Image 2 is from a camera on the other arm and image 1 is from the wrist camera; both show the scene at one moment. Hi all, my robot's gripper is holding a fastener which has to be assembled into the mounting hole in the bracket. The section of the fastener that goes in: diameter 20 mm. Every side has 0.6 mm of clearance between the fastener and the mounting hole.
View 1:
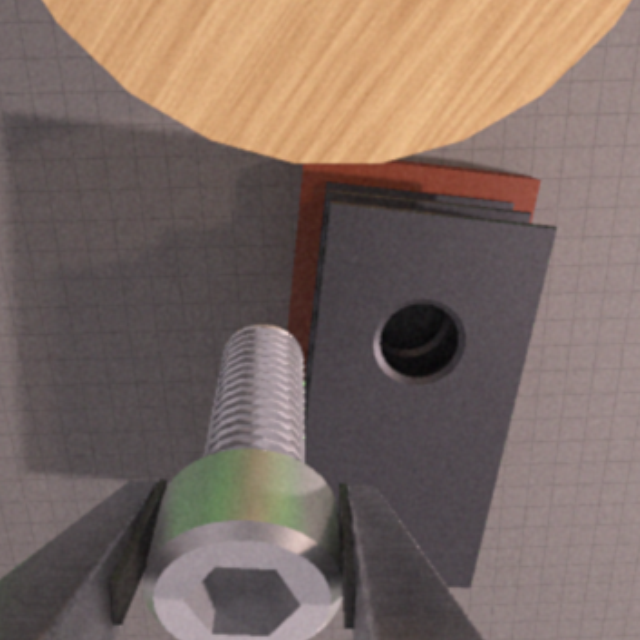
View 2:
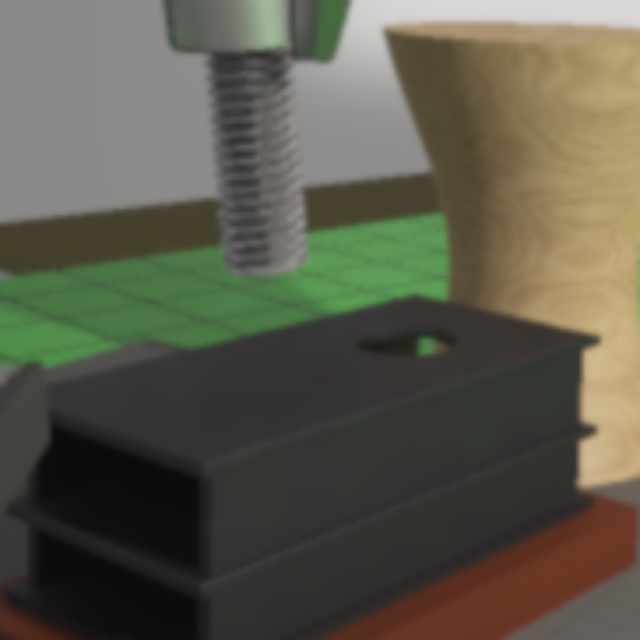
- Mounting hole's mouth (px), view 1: (419, 343)
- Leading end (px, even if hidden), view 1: (262, 357)
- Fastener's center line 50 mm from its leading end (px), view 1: (251, 501)
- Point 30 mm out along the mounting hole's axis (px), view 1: (440, 391)
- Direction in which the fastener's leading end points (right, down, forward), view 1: [-0.04, -0.52, 0.86]
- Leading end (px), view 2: (266, 263)
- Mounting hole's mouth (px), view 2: (403, 339)
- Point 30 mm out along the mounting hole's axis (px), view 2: (406, 204)
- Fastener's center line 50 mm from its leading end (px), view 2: (248, 53)
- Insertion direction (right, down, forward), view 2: [-0.04, 1.00, 0.09]
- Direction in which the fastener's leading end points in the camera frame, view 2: [0.03, 0.97, 0.24]
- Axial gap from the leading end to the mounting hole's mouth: 11 mm
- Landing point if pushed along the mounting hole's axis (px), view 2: (265, 310)
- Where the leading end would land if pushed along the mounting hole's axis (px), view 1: (265, 341)
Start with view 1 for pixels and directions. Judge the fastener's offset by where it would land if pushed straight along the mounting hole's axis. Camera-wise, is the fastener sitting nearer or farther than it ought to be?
nearer
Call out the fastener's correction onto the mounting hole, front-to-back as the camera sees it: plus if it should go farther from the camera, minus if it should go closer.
+6 mm
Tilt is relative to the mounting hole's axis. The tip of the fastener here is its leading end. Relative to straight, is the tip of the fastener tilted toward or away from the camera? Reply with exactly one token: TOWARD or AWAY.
TOWARD
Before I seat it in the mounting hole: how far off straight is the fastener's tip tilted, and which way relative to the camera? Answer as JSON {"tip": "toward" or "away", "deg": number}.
{"tip": "toward", "deg": 10}
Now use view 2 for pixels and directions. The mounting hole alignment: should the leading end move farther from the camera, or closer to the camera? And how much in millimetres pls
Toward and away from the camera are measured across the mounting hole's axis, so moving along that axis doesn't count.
Closer, 26 mm
